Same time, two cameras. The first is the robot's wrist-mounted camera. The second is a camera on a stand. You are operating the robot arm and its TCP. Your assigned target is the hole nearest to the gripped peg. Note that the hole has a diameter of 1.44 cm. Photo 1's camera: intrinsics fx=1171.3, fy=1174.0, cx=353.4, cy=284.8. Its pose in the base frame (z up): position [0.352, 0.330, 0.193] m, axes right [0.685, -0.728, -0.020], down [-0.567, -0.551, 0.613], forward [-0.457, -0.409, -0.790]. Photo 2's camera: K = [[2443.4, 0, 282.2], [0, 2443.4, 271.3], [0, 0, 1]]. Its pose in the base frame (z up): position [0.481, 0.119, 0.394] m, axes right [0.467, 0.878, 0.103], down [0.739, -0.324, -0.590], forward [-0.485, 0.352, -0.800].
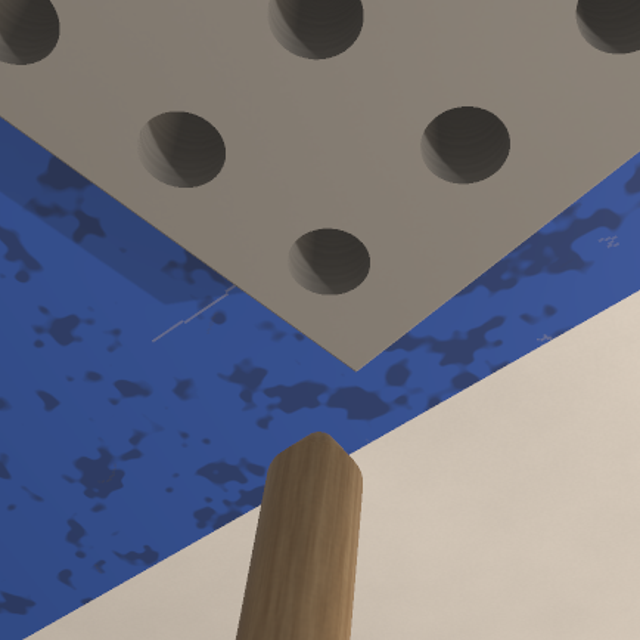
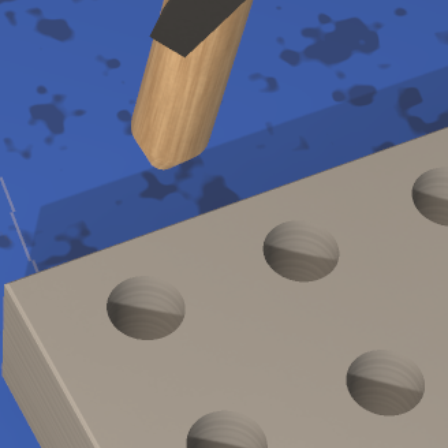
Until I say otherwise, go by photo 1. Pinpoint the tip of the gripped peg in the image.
(319, 443)

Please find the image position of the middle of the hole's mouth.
(328, 262)

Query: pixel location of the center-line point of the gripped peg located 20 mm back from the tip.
(306, 542)

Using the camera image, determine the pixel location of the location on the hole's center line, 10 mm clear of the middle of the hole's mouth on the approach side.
(326, 298)

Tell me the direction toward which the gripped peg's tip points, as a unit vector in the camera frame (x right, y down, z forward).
[0.06, -0.52, 0.85]

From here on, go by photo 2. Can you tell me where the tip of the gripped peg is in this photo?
(161, 159)

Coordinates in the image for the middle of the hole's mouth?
(146, 307)

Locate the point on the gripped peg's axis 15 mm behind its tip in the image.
(178, 102)

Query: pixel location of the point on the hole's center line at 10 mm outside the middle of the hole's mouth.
(149, 275)

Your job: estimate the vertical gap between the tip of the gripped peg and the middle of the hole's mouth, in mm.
44

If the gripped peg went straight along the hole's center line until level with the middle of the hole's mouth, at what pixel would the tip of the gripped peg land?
(146, 309)

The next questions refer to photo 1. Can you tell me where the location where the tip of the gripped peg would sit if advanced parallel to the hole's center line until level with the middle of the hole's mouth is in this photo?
(330, 261)

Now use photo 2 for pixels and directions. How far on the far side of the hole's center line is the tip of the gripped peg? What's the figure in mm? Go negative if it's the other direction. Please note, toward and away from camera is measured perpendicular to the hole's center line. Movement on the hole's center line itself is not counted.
0

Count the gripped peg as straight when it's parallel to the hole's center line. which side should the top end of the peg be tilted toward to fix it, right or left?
left

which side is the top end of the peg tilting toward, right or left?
right

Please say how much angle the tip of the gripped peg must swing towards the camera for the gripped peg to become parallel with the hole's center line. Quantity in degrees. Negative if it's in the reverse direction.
-1

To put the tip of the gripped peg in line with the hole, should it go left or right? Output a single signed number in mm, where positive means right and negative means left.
0
